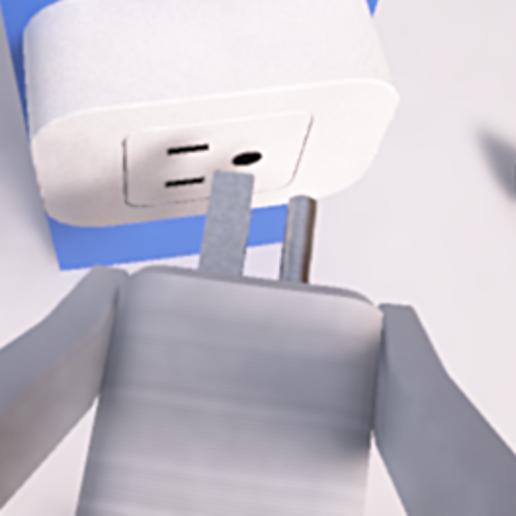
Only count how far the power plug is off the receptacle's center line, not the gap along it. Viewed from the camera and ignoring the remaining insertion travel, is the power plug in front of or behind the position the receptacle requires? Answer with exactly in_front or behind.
in_front
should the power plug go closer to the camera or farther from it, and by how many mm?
farther from the camera, 13 mm
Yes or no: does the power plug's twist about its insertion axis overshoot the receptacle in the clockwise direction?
No
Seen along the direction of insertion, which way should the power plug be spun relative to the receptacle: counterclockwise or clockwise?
It should be spun clockwise.
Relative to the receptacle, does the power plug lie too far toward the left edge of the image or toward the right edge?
It lies too far toward the right edge.
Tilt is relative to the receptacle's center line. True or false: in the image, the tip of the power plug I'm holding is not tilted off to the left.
True
